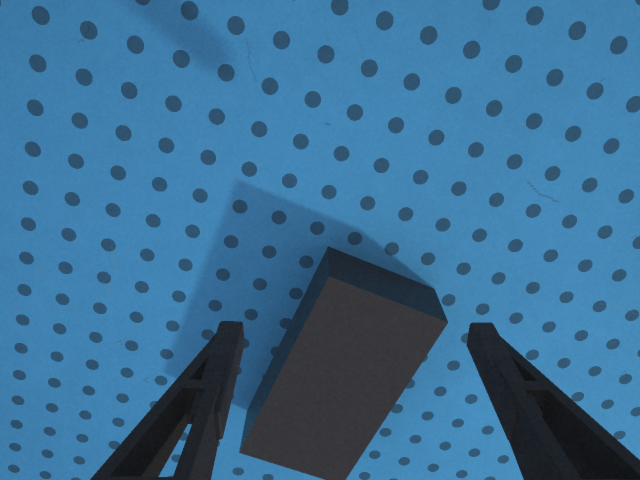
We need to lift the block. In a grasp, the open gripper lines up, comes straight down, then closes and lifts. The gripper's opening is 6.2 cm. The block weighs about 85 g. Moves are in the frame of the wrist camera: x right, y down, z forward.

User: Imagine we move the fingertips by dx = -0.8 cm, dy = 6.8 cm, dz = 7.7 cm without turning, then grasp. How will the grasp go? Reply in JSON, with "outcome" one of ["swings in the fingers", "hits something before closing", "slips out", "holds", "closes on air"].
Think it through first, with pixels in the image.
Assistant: Open fingertips: (253, 457) and (397, 457)
Their height above the table: 1.4 cm
Way in: clear.
The fingers overlap it by 1.0 cm from their tips.
They meet a corner or a slope.
That's too steep for friction to hold.
Answer: {"outcome": "slips out"}
